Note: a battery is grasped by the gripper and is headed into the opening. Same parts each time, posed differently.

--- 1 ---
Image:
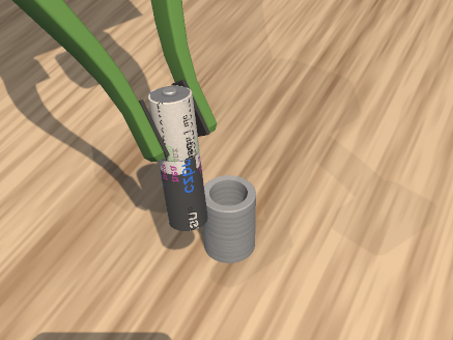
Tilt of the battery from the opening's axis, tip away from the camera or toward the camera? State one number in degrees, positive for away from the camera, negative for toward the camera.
-11
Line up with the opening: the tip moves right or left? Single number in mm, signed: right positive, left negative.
+15.6
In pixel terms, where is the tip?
(188, 220)
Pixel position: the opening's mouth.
(228, 192)

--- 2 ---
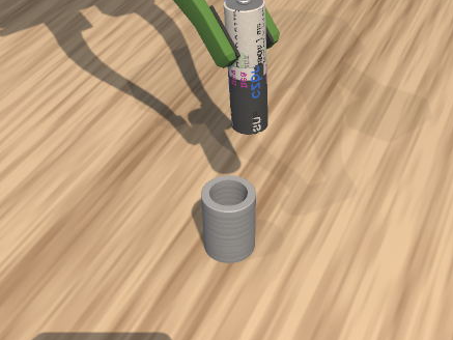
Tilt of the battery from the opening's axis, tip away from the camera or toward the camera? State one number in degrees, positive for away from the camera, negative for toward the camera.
-3
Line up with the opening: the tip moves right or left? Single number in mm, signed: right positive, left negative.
-8.5
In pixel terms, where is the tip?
(249, 124)
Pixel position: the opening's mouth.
(228, 192)

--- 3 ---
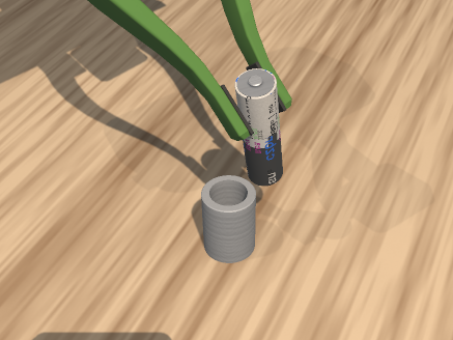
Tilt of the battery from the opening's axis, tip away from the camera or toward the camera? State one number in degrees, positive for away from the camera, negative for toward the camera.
+12
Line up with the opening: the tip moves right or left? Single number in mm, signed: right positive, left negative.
-14.6
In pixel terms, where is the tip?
(265, 172)
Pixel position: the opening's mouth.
(228, 192)

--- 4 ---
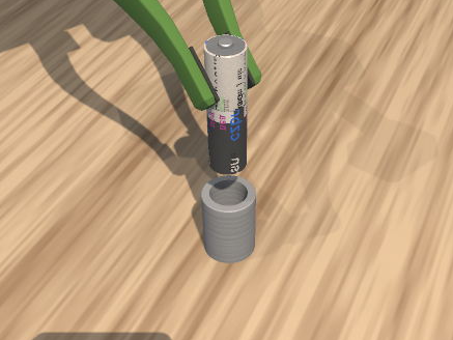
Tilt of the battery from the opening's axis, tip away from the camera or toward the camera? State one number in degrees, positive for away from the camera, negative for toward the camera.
0
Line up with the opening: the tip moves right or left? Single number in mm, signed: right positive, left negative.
0.0
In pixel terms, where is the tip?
(227, 163)
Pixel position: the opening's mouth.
(228, 192)

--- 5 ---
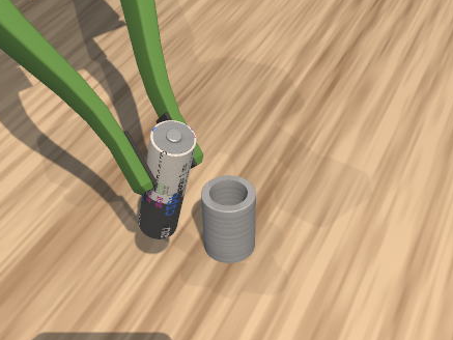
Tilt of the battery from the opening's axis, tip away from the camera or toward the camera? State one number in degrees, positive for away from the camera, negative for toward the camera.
+13
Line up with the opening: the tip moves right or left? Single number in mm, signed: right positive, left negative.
+27.6
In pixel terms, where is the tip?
(157, 223)
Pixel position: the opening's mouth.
(228, 192)

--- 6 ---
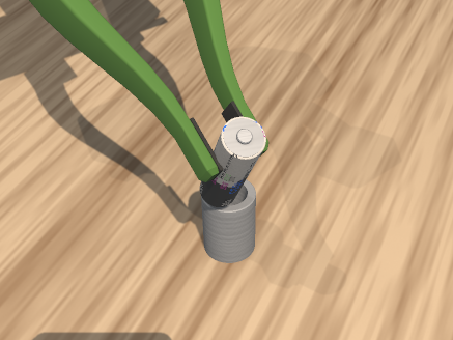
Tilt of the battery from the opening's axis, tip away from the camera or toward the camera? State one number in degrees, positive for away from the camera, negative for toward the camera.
+29
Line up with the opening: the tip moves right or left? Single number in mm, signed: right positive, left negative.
+3.9
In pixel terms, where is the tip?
(218, 189)
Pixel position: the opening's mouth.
(228, 192)

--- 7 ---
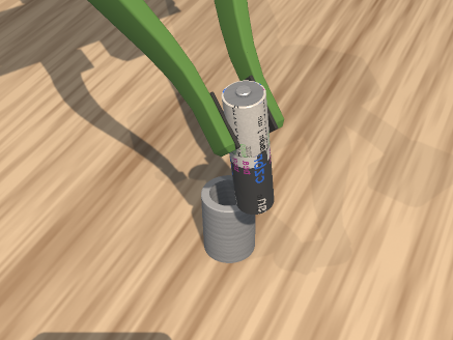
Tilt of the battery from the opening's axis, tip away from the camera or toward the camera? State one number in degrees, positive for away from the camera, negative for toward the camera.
+3
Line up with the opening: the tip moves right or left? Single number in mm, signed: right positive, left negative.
-10.2
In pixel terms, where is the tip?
(255, 201)
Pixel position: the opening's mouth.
(228, 192)
